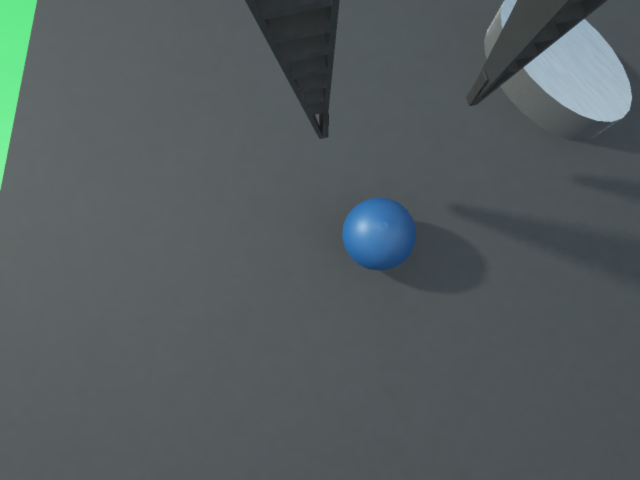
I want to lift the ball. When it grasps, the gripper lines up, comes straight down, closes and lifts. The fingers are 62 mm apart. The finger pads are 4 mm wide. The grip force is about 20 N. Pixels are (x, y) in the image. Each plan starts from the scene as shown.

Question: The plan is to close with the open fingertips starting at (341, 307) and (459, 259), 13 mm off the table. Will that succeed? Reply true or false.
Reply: false

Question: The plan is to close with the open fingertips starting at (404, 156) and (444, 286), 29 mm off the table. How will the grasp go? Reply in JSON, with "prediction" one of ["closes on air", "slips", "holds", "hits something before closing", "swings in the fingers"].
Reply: {"prediction": "closes on air"}

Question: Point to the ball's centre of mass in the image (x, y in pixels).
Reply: (378, 234)

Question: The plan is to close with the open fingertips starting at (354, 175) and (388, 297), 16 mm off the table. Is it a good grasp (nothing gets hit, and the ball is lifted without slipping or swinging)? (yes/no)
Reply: yes

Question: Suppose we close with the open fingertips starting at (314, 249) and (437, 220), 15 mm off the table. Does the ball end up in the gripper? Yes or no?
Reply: Yes

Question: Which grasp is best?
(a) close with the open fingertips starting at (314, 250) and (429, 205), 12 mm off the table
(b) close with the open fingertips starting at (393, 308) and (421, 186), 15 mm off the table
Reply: (a)
